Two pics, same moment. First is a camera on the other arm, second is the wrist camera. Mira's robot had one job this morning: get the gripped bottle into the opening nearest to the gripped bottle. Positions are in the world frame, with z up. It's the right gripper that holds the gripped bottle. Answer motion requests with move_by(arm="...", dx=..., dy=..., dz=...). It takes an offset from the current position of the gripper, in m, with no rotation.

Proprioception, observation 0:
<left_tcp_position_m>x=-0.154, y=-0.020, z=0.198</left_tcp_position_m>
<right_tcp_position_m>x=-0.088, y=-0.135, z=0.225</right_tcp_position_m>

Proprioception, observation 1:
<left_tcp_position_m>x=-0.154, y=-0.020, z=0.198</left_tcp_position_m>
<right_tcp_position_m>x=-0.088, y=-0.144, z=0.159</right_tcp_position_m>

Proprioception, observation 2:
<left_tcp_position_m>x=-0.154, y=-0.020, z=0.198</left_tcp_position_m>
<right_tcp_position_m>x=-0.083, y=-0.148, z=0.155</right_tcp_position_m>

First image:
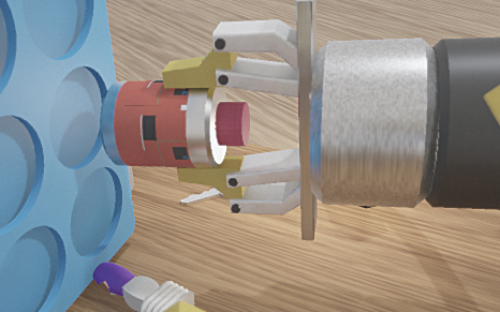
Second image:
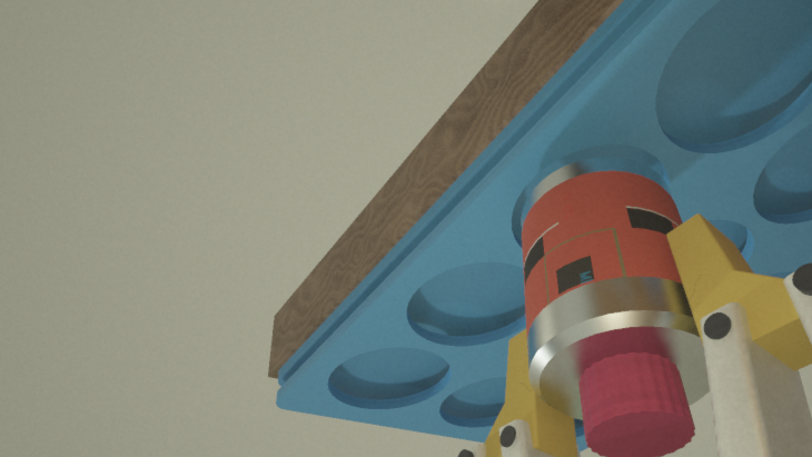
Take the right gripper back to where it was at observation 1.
move_by(arm="right", dx=-0.005, dy=0.004, dz=0.004)
